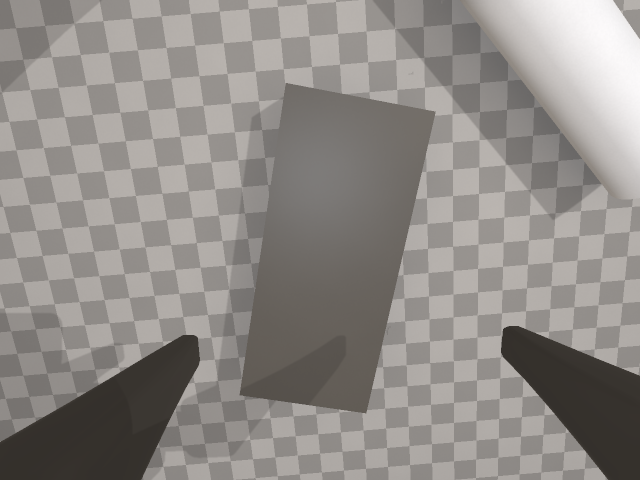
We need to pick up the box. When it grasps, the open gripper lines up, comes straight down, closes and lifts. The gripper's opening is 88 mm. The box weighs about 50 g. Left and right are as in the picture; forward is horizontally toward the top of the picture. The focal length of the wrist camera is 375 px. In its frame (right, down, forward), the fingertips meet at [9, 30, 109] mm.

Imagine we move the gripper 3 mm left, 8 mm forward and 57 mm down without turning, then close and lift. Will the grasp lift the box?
No.

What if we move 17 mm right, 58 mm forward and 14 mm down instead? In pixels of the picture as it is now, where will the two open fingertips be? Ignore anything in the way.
[256, 142] and [555, 136]

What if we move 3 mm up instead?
[195, 355] and [507, 346]

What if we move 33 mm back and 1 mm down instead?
[207, 443] and [488, 434]

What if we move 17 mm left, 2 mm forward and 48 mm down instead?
[193, 287] and [405, 281]

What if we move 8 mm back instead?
[200, 373] and [499, 364]

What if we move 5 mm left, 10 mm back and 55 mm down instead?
[226, 307] and [427, 302]
